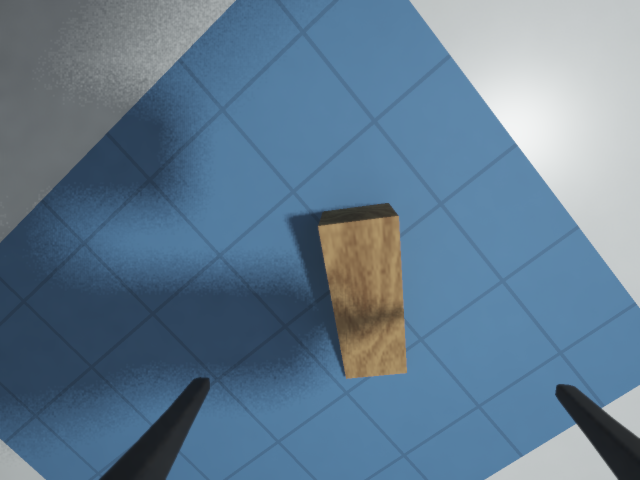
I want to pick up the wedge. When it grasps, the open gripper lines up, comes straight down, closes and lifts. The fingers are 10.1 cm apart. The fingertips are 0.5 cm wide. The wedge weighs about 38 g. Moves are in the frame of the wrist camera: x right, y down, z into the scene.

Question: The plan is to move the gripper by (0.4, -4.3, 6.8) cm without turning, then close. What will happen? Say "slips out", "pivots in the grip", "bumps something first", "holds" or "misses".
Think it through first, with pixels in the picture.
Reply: Open fingertips: (257, 241) and (477, 240)
Their height above the table: 1.9 cm
Way in: clear.
The fingers overlap it by 1.7 cm from their tips.
Width at the pads: 3.3 cm
Once gripped, the pads press on it about 5° from head-on.
Weight: about 38 g
Center of mass: (364, 278), 2.0 cm horizontally from the middle of where it's gripped
The pads can hold that.
Answer: holds

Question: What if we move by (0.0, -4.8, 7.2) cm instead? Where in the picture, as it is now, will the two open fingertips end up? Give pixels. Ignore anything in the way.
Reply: (250, 229) and (465, 229)

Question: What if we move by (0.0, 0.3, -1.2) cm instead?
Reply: (197, 409) and (583, 418)

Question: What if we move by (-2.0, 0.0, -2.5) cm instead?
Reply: (100, 419) and (532, 430)
